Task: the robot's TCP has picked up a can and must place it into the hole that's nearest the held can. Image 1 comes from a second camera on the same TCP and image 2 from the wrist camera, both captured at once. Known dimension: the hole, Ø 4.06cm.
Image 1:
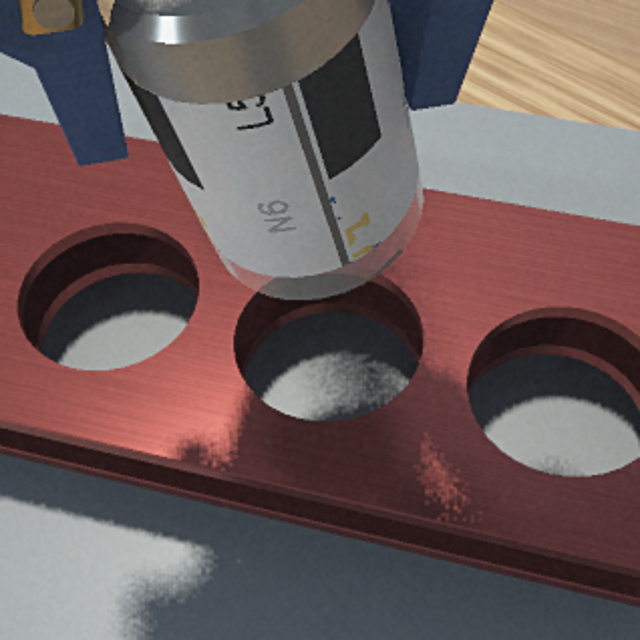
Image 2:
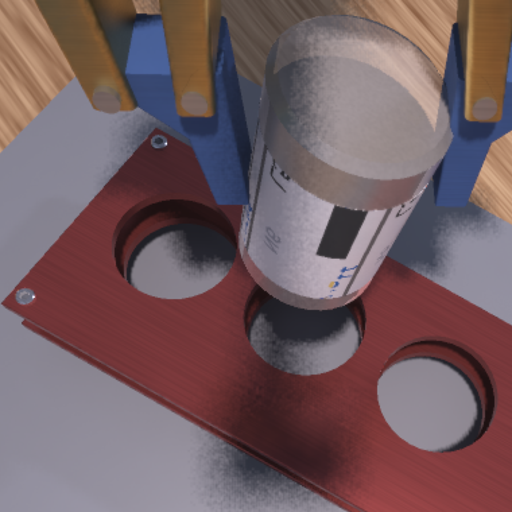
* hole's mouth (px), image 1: (328, 338)
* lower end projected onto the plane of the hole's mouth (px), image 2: (306, 314)
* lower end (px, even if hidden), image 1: (318, 216)

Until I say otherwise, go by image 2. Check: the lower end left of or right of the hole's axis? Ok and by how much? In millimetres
0.4 mm right
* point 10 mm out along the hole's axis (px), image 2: (305, 304)
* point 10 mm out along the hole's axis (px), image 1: (326, 310)
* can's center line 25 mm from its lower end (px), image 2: (328, 194)

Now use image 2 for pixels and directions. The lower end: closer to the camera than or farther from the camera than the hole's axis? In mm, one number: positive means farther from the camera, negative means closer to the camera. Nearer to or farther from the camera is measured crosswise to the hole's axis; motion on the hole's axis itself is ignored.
+1.3

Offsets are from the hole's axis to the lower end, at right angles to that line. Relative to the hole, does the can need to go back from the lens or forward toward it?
Forward toward the lens, 1.3 mm.
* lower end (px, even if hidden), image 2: (308, 250)
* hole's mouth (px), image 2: (305, 317)
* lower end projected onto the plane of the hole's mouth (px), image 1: (328, 343)
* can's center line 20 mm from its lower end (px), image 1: (290, 135)
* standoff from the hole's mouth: 39.4 mm

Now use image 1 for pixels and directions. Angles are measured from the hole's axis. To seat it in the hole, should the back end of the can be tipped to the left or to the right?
right

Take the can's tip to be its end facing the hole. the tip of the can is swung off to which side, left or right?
right

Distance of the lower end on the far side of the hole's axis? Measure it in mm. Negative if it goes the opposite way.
-1.3
